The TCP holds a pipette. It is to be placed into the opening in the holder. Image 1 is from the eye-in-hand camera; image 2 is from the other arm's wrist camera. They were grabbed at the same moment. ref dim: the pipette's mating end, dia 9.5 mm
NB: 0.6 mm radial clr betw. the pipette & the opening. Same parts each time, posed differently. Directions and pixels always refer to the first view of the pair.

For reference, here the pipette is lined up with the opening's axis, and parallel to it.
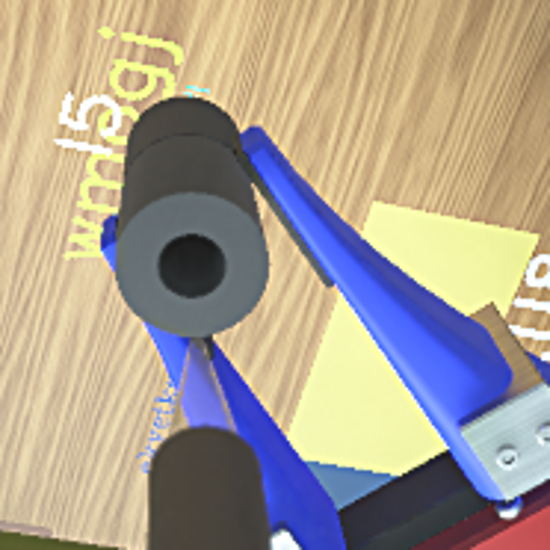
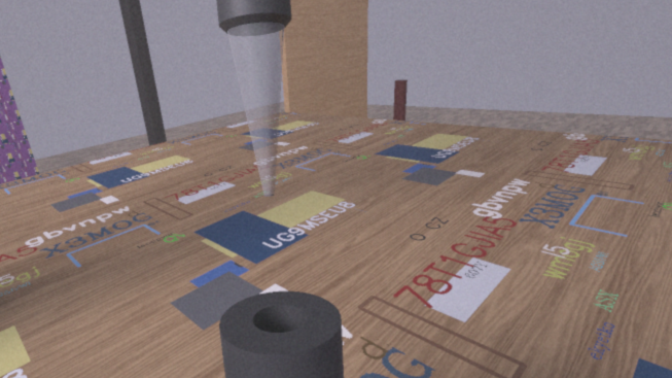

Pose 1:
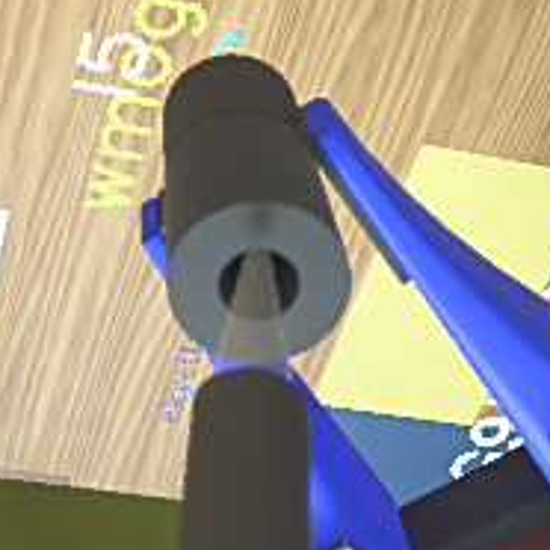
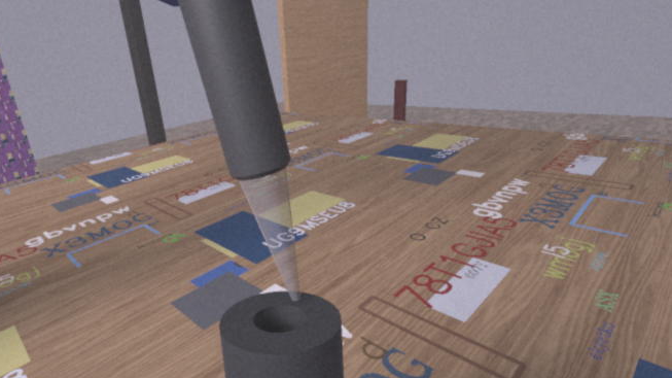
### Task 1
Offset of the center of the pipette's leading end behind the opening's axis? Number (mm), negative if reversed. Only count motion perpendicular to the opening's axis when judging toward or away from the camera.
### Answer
-7
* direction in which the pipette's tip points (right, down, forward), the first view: [0.14, -0.47, 0.87]
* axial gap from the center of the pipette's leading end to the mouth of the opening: 1 mm
